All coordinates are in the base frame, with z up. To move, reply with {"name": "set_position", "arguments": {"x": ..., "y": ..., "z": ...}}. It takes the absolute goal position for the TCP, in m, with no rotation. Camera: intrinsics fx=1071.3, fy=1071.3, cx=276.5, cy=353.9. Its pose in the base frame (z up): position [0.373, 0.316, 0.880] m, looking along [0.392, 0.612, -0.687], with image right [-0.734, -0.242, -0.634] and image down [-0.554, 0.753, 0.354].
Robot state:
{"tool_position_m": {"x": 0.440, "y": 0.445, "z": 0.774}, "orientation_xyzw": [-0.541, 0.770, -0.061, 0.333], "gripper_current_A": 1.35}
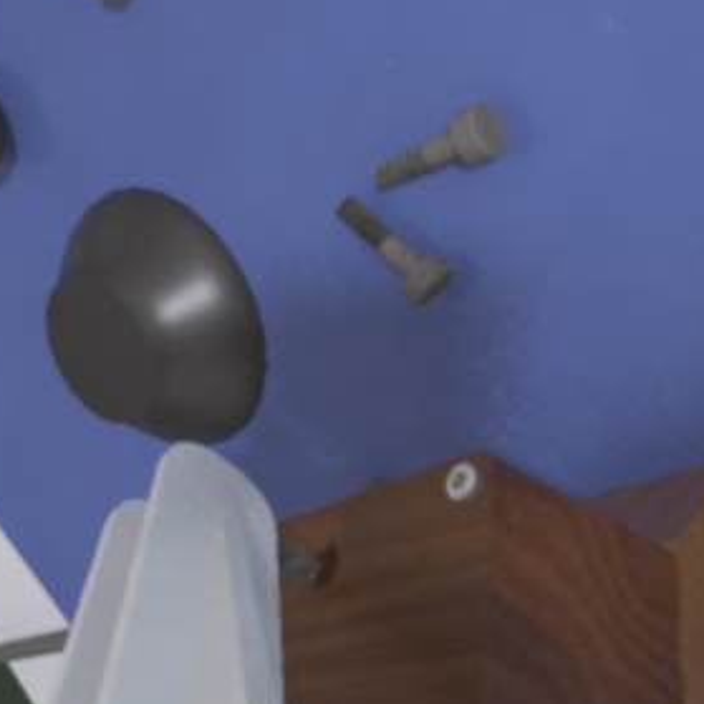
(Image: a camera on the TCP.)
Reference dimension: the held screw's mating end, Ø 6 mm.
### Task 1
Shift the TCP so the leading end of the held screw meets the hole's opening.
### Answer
{"name": "set_position", "arguments": {"x": 0.439, "y": 0.445, "z": 0.771}}
